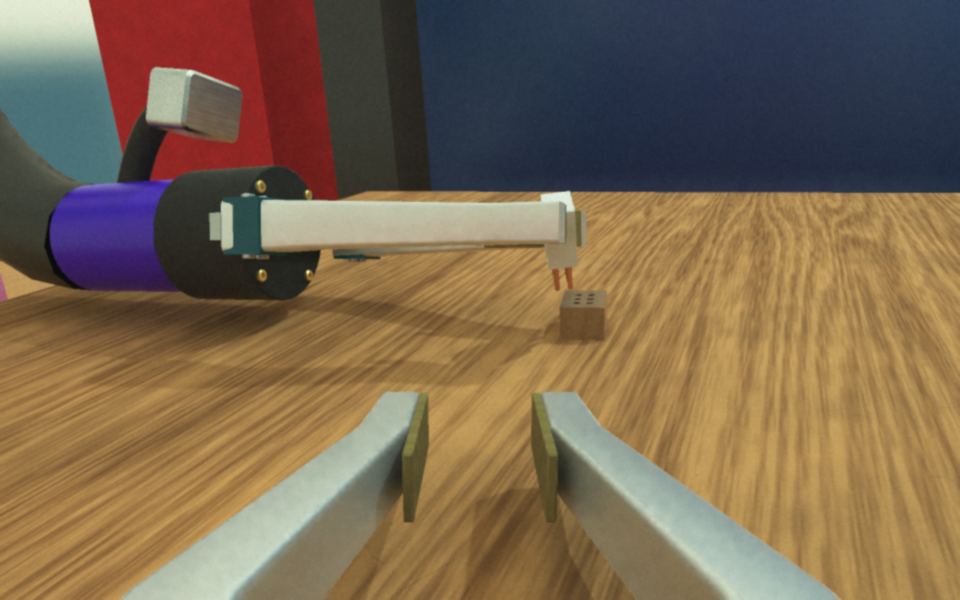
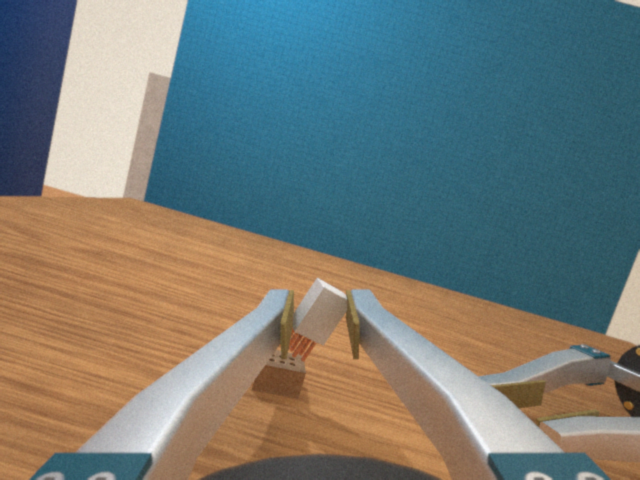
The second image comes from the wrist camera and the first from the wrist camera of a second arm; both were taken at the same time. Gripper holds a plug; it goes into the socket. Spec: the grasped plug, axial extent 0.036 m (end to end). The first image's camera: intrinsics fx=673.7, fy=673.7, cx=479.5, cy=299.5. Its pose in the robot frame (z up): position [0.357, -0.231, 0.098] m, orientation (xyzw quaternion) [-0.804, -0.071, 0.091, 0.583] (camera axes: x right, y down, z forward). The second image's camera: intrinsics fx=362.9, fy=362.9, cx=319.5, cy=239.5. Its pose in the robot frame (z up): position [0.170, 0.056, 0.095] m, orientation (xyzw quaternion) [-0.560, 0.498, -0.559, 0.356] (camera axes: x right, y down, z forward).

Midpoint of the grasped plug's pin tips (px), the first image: [562, 281]
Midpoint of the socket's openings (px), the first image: [583, 298]
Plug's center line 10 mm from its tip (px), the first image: [561, 260]
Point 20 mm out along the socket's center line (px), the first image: [583, 250]
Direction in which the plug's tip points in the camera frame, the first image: [0.13, 0.81, 0.57]
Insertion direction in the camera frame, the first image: [0.06, 0.95, 0.30]
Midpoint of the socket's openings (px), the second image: [282, 359]
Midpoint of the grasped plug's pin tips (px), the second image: [292, 353]
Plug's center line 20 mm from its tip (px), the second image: [316, 317]
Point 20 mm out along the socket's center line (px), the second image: [293, 321]
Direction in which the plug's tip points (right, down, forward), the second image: [-0.55, 0.83, 0.07]
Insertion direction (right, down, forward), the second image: [-0.27, 0.95, 0.12]
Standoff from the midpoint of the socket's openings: 8 mm
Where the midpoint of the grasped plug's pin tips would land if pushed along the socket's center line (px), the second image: [287, 368]
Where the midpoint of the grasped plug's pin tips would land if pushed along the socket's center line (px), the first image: [563, 300]
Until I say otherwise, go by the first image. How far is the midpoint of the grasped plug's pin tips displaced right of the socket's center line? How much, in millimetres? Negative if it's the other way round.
-8
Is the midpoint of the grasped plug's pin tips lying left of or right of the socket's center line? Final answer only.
Left
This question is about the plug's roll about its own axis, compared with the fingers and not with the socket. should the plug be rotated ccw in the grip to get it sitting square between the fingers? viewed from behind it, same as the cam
no
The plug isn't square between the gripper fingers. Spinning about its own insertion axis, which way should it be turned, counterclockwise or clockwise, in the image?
clockwise
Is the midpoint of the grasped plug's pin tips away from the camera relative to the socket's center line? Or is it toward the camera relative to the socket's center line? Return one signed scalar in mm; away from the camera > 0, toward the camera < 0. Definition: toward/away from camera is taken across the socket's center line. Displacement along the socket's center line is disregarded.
-2
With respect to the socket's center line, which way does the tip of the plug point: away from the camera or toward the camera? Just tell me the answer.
Away
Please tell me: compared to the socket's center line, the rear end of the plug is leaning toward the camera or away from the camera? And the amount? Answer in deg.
18° toward
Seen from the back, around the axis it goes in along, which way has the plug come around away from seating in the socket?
Counterclockwise
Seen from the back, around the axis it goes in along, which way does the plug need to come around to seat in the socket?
Clockwise
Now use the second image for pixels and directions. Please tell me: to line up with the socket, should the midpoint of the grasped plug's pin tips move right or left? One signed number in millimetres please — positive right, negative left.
-4
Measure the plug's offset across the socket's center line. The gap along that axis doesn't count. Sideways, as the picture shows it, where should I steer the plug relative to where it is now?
Further left
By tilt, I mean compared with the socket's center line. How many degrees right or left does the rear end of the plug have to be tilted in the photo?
17° left.
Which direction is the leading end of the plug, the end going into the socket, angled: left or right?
left
